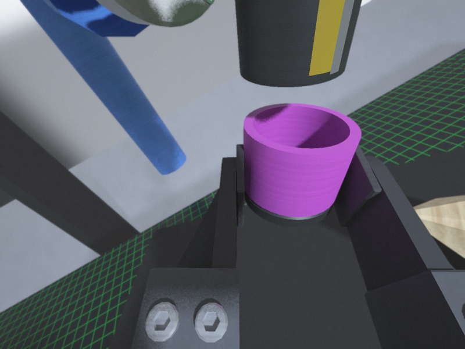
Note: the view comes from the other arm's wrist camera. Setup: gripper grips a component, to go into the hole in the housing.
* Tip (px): (289, 69)
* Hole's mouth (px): (299, 123)
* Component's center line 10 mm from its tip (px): (293, 22)
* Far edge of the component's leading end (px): (293, 55)
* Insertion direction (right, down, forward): [0.02, 0.77, 0.63]
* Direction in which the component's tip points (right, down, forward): [0.10, 0.73, 0.67]
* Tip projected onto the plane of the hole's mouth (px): (283, 118)
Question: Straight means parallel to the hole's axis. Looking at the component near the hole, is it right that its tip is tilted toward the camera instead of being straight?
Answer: No
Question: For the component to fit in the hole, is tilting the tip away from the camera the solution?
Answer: No
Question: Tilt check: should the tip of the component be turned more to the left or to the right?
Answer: left
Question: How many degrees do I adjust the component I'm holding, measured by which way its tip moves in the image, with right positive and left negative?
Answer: -3°
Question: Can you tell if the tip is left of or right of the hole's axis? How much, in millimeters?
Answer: Left, 5 mm
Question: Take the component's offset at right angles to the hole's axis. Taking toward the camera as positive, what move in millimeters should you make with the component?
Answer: 2 mm
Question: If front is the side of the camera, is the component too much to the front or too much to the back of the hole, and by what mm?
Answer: Too much to the back, 2 mm.
